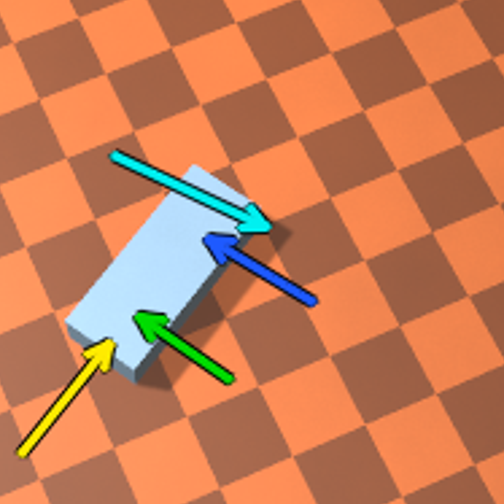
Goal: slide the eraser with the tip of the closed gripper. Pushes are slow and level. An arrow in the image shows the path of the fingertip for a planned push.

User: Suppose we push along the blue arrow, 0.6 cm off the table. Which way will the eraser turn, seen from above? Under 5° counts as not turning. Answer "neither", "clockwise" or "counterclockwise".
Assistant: counterclockwise
